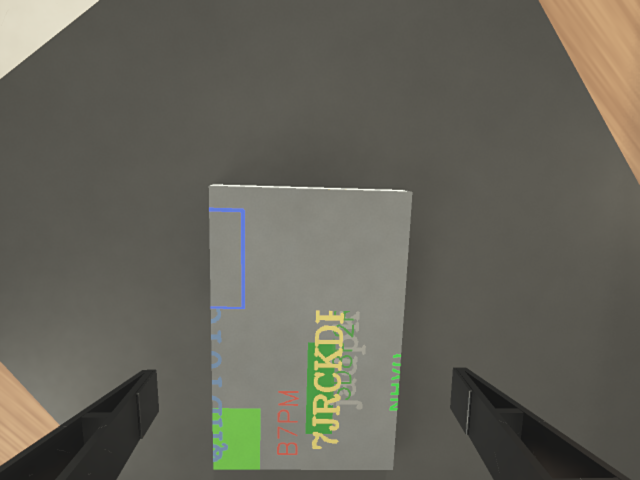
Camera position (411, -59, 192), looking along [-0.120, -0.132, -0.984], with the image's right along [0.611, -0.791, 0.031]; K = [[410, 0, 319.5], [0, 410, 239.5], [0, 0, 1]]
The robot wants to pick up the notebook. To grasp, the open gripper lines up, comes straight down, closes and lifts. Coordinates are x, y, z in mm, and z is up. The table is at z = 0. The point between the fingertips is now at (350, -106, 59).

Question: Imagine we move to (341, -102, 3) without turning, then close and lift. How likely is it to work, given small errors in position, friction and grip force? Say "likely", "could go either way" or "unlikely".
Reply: could go either way
